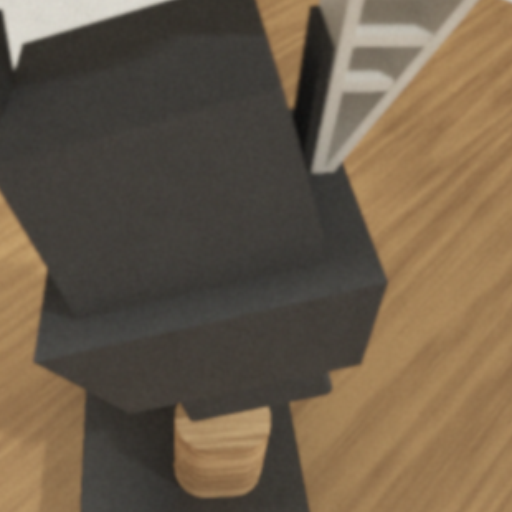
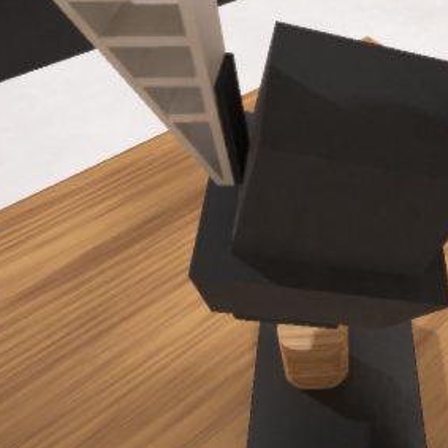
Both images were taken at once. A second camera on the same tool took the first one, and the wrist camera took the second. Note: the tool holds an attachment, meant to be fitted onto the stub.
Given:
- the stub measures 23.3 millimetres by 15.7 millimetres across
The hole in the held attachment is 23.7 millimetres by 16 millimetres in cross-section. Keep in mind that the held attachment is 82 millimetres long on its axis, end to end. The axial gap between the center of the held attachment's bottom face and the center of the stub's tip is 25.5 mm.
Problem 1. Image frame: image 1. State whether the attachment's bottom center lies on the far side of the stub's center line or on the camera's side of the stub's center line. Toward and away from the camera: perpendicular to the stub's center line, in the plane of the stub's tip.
far side
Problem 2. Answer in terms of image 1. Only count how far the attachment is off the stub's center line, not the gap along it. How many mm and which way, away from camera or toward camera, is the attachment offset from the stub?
2 mm away from the camera.
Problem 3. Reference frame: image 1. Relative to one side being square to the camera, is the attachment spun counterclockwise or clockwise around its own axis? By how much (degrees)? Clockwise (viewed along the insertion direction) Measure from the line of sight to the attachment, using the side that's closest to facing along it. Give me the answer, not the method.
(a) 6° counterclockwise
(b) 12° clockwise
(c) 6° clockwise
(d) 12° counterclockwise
b
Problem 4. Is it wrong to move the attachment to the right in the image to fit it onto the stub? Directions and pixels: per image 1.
Yes
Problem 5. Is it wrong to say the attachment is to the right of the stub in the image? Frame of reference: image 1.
No
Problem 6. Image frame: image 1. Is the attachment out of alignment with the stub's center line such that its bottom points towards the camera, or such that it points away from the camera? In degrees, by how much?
2° towards
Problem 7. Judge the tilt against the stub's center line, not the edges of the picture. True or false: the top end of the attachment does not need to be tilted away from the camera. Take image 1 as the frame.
True
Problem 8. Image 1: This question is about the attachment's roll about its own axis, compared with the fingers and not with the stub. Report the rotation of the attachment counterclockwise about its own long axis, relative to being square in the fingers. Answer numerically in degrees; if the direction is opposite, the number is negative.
1
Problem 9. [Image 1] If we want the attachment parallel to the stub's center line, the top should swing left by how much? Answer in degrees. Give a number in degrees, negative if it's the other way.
-18
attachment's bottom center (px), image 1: (252,359)
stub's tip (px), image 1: (222,416)
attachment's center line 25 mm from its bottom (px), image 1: (223,288)
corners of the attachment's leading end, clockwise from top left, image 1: (182,328), (310,299), (334,394), (188,424)
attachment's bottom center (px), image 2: (289,286)
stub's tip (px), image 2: (312,326)
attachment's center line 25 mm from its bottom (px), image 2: (308,244)
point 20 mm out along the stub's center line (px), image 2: (308,293)
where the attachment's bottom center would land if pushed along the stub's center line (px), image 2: (296,329)
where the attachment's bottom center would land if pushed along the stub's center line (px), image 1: (244,412)
